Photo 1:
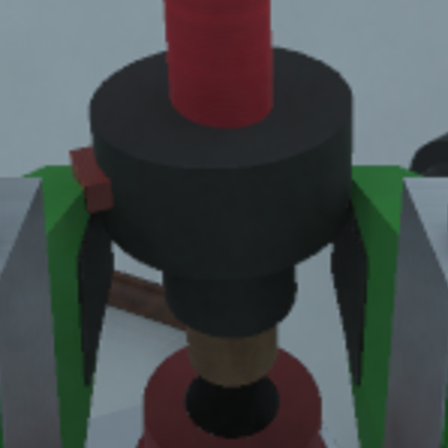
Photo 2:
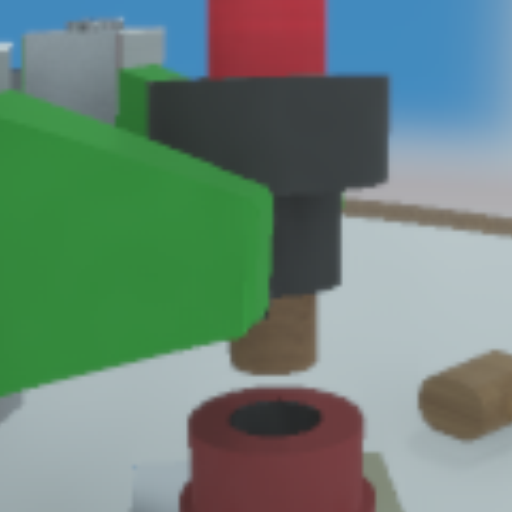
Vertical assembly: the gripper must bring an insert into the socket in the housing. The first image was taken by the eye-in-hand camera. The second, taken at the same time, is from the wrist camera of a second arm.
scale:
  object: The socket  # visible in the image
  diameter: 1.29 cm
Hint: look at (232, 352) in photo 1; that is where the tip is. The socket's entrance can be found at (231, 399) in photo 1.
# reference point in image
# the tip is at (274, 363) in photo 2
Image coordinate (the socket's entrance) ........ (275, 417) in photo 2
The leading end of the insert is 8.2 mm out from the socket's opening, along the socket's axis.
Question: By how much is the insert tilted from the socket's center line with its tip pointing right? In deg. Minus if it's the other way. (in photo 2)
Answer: 1

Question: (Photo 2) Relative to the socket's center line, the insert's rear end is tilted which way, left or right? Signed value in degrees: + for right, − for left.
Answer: -1

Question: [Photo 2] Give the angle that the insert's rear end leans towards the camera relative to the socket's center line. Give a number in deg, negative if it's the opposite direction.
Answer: -3

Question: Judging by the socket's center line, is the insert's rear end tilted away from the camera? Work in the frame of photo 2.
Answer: Yes

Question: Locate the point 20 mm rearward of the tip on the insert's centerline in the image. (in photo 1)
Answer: (227, 230)

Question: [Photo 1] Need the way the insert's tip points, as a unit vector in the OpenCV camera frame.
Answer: [0.04, 0.92, 0.40]

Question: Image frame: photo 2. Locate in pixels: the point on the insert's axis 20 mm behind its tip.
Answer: (270, 219)

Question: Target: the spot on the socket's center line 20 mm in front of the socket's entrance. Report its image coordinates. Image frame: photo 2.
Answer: (274, 280)

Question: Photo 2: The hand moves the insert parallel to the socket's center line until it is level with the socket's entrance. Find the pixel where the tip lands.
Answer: (275, 418)

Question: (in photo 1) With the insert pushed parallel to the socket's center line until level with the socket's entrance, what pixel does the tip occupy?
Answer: (232, 399)
